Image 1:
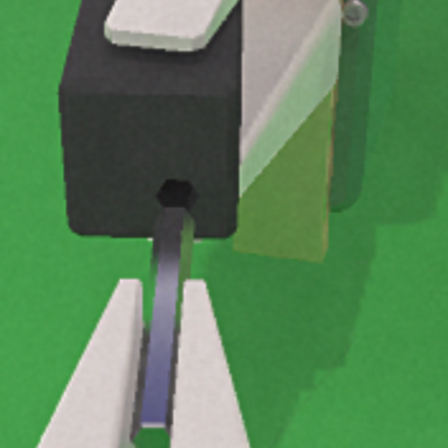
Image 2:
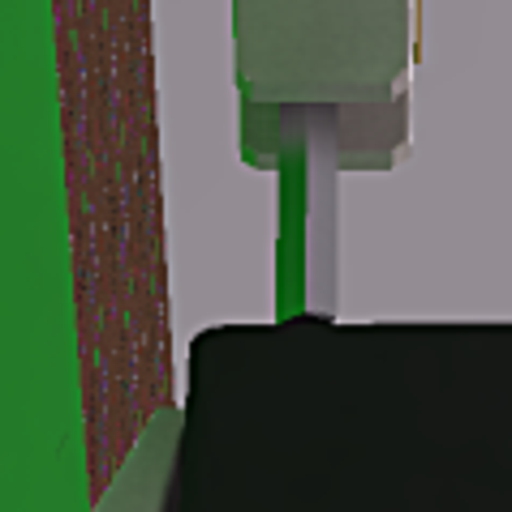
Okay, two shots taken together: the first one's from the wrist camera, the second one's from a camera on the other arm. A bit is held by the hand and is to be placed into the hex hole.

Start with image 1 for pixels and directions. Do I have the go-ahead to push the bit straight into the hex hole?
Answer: Yes. It's lined up and straight, so push it straight in.
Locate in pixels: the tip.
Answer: [175, 220]
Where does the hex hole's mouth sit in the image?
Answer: [177, 196]
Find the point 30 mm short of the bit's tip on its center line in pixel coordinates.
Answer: [158, 388]
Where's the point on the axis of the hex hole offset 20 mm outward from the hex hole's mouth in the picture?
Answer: [167, 296]
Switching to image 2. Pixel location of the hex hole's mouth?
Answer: [305, 393]
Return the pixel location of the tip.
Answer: [306, 334]
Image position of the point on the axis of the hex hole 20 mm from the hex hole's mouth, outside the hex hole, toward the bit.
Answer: [308, 179]
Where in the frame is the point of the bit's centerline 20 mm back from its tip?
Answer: [309, 129]
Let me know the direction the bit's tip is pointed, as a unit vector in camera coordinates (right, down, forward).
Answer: [0.04, 0.73, -0.68]
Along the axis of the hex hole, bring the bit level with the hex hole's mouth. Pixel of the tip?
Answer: [305, 393]
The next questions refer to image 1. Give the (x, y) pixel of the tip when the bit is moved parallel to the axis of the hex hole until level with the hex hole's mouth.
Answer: [177, 196]
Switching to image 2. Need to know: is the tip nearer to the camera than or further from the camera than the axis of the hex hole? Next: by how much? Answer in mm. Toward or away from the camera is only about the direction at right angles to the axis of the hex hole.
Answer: 0.0 mm
